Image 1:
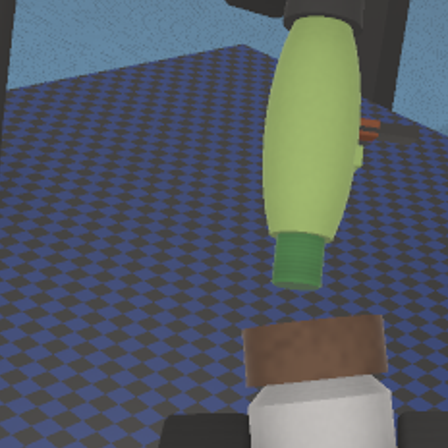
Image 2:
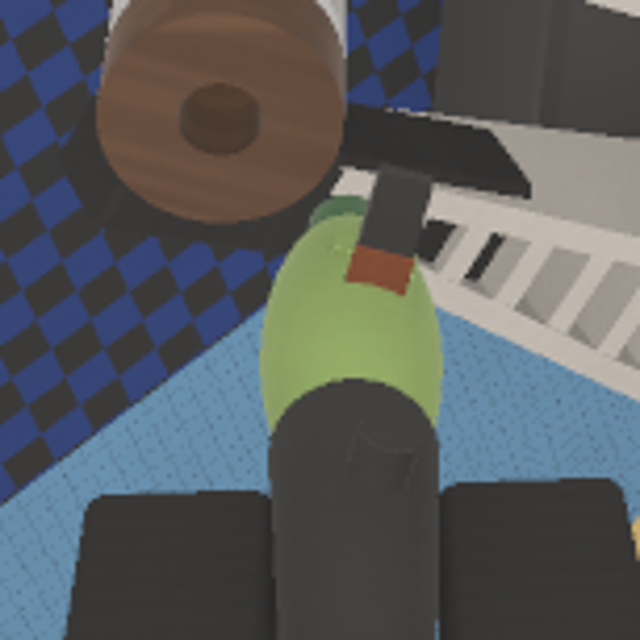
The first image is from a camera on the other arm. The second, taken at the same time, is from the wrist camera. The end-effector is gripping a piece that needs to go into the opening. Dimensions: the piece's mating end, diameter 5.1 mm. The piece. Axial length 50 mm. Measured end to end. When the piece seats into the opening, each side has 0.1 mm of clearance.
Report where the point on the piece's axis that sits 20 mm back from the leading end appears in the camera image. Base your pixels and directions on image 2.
[351, 383]
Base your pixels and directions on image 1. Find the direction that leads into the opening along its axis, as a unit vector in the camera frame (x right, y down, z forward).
[0.10, 0.95, -0.28]
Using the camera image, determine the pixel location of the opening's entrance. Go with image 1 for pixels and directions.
[312, 322]
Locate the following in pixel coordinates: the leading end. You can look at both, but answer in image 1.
[296, 286]
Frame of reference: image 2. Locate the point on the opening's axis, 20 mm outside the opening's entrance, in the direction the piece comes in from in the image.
[203, 324]
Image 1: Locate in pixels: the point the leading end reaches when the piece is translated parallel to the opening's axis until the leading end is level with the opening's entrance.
[299, 320]
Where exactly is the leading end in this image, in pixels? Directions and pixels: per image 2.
[347, 231]
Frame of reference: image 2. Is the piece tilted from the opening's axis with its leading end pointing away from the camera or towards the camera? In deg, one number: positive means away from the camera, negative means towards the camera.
12
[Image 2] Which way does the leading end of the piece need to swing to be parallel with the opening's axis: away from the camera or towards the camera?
Towards
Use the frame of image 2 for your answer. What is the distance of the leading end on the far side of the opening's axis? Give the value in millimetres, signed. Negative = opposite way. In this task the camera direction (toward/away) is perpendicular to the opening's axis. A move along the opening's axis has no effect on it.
6
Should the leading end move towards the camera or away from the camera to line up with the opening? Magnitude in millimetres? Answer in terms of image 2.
Towards, 6 mm
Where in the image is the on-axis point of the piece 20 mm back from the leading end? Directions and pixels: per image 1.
[315, 98]
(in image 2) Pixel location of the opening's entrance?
[220, 119]
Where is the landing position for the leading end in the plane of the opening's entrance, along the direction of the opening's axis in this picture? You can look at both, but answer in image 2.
[348, 198]
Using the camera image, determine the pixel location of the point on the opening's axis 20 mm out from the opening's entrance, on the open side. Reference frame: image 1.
[296, 140]
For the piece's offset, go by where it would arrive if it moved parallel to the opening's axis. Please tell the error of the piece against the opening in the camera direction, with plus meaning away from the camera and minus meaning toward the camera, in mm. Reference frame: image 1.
-10 mm
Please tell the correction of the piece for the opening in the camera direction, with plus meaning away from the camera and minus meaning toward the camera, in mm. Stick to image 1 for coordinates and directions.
+10 mm
